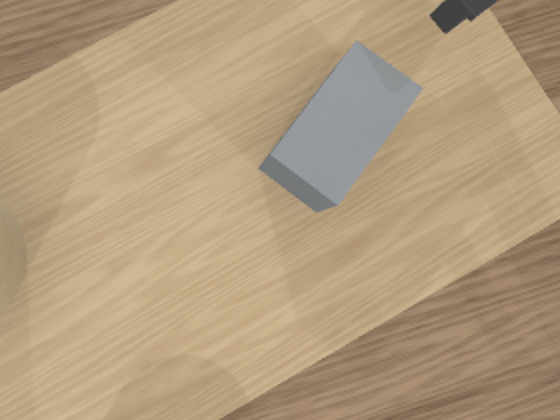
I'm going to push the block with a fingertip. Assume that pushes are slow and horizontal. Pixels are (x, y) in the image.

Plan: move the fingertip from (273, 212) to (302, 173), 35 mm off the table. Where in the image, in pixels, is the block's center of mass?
(335, 130)

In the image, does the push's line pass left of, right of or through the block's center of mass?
Through it

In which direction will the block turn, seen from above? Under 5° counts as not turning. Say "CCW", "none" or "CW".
none
